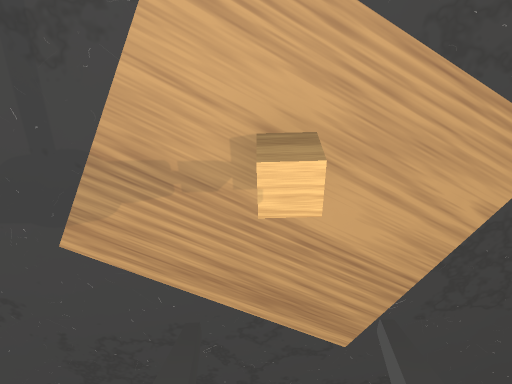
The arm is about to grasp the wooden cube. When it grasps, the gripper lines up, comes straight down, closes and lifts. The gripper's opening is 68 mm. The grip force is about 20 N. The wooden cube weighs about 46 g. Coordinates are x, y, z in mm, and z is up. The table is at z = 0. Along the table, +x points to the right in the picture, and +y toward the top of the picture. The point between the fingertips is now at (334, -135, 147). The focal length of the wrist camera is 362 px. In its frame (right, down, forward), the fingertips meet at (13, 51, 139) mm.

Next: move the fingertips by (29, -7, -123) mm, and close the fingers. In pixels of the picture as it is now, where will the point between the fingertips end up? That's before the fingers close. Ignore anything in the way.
(316, 177)

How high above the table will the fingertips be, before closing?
24 mm

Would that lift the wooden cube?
No

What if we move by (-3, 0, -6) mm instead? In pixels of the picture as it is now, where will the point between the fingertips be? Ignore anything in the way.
(280, 312)
